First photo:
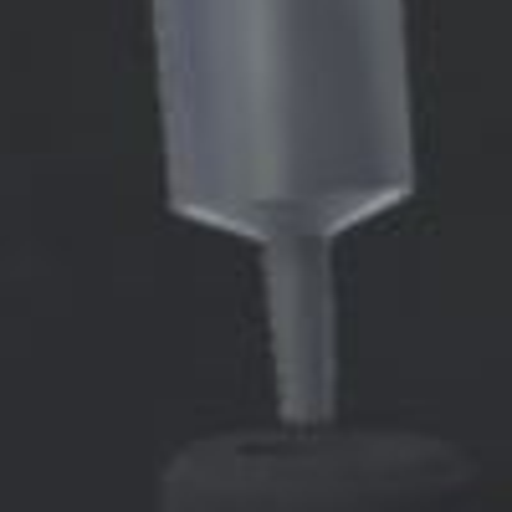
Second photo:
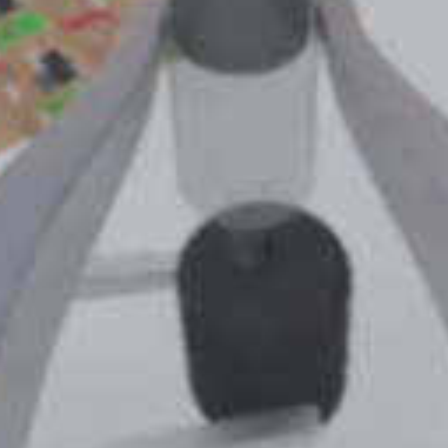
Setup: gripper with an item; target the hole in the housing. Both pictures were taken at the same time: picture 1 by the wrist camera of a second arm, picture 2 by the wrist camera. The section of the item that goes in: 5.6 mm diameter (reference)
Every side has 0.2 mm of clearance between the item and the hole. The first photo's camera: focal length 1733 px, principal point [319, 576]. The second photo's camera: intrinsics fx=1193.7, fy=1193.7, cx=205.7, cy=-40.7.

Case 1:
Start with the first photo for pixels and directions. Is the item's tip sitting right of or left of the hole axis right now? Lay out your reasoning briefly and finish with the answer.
Tip at [309, 420], hole at [269, 448]
Gap along the axis ≈ 2.6 mm
Pushed straight in, it lands at [309, 450]
Its miss has a component of 40.1 px right
Scale that way ≈ 11.68 px/mm
Offset = 40.1 / 11.68 = 3.4 mm
Answer: Right

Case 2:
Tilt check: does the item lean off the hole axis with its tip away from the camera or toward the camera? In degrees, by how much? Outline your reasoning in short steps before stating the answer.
If it were straight, the item would be seen about 83° from end-on
It's seen about 84° from end-on
Its back end leans 84 - 83 = 1° away from the camera, so its tip points toward the camera
Answer: Toward, 1°

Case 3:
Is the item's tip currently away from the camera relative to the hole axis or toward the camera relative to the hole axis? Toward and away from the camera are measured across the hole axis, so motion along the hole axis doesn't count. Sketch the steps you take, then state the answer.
The first photo: tip at [309, 420], hole at [269, 448]
The second photo: tip at [248, 254], hole at [253, 243]
Let g be the gap along the axis, d the offset away from the first photo's camera, and s the offset to the right in the first photo
s ≈ 3.4 mm
In the first photo it looks 2.4 mm out along the axis: 0.99 g + 0.14 d = 2.4
In the second photo it looks -0.8 mm across the axis (right is positive): 0.99 d + 0.13 s = -0.8
Solving: g = 2.6 mm, d = -1.3 mm
Answer: Toward

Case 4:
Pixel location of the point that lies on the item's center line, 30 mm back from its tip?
[281, 54]

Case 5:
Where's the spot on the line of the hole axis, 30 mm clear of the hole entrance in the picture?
[267, 86]

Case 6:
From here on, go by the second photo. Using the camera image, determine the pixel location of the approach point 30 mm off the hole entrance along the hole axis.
[247, 121]

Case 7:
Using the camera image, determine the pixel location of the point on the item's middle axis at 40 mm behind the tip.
[242, 63]

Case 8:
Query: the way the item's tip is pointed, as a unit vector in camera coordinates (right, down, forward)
[0.04, 0.78, 0.62]

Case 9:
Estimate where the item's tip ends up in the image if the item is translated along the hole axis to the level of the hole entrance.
[249, 263]

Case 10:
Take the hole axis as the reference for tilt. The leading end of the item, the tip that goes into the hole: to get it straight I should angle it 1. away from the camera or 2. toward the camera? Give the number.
1

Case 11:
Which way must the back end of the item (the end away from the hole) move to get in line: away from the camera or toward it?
Toward it
